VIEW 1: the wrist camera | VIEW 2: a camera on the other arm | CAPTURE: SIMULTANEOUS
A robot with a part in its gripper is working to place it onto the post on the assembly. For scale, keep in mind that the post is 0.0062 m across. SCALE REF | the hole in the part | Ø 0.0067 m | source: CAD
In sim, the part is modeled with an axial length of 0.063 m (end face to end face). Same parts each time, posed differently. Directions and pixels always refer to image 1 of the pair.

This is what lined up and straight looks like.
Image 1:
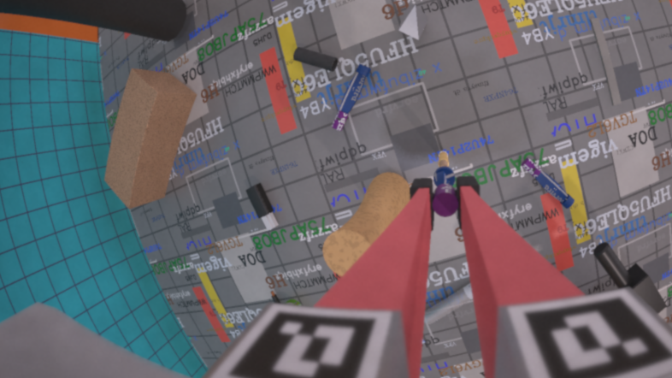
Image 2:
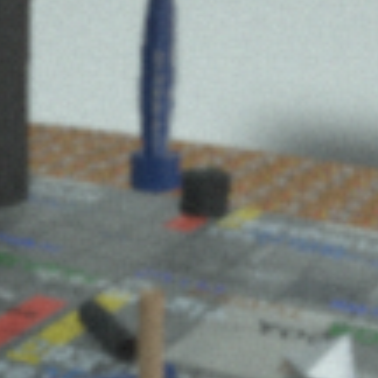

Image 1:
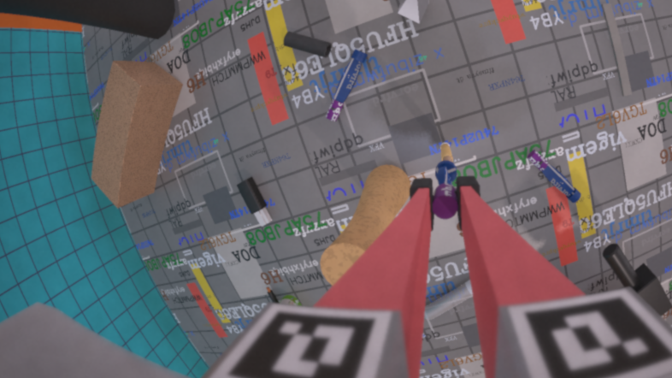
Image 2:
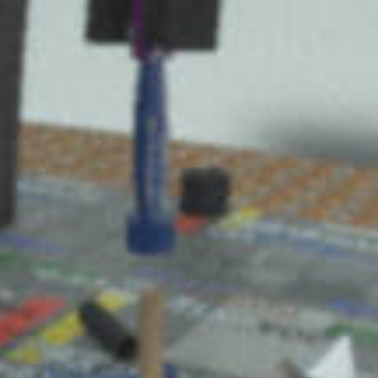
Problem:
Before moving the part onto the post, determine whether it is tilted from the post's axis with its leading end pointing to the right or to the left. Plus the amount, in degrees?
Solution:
right, 2 deg
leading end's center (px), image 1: (446, 170)
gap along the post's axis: 10.5 mm

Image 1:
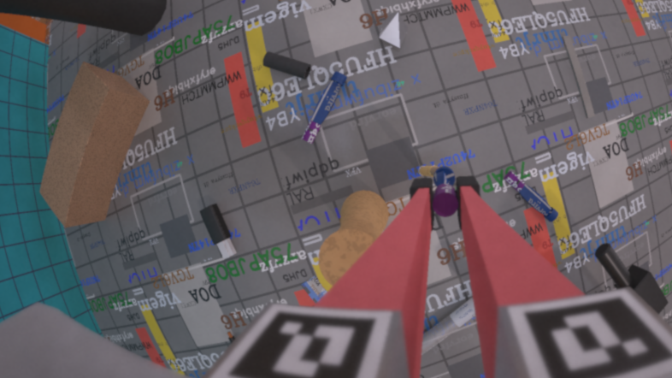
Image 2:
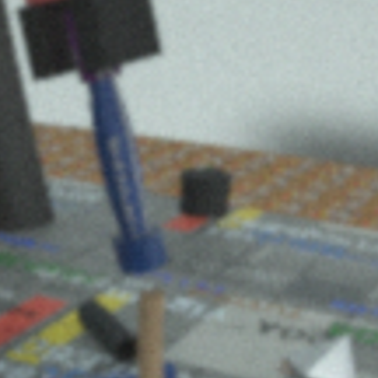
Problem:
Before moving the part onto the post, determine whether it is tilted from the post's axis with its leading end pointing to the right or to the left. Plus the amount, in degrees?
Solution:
right, 11 deg
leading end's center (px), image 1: (444, 176)
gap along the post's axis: 7.5 mm

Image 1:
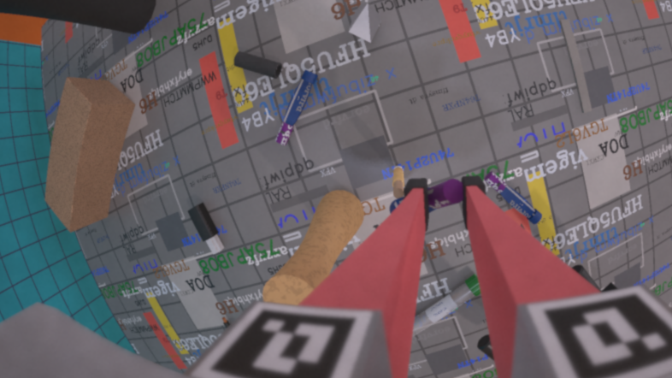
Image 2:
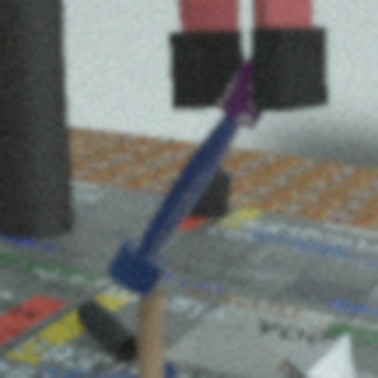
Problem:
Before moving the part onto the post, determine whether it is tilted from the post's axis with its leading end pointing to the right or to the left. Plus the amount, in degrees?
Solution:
left, 20 deg
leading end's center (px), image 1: (399, 209)
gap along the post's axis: 5.0 mm

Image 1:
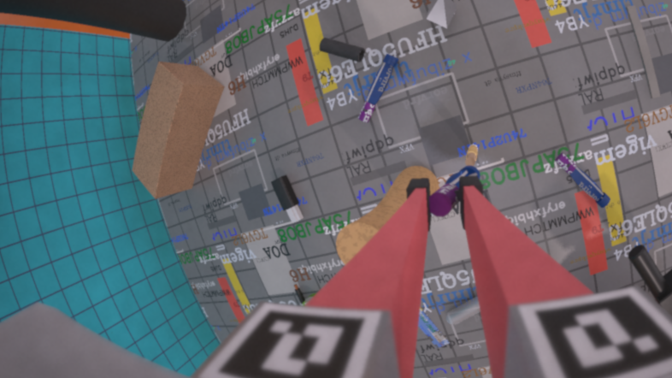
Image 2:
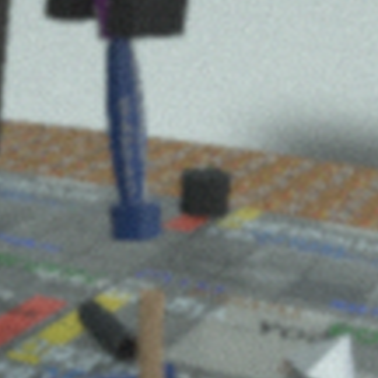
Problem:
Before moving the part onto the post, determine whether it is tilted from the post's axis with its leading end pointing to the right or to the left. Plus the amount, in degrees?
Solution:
right, 9 deg
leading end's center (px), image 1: (470, 175)
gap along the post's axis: 15.9 mm
